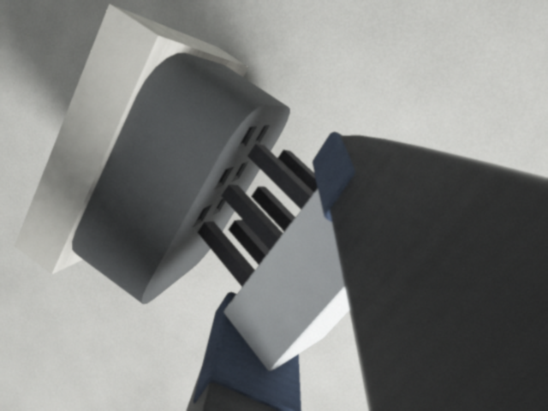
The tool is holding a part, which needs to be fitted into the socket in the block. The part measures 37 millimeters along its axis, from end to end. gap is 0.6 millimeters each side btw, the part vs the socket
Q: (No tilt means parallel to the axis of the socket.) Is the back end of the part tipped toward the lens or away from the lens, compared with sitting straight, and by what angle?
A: Toward the lens, 19°
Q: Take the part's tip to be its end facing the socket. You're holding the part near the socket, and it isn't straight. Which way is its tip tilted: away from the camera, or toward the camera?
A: away
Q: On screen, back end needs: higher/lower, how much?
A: Higher, 11°
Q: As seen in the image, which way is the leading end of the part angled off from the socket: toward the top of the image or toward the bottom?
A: top
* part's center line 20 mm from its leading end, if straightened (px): (309, 235)
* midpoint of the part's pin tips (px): (244, 190)
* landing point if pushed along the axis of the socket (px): (225, 178)
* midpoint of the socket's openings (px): (232, 174)
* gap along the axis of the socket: 0.59 cm
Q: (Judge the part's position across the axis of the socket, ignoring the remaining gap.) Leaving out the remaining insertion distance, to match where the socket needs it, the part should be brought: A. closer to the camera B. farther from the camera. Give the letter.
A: B
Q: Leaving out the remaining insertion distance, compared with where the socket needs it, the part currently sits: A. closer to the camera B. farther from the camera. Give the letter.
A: A
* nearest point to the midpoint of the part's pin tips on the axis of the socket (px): (250, 186)
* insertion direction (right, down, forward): [-0.82, -0.56, 0.10]
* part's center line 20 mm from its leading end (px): (296, 245)
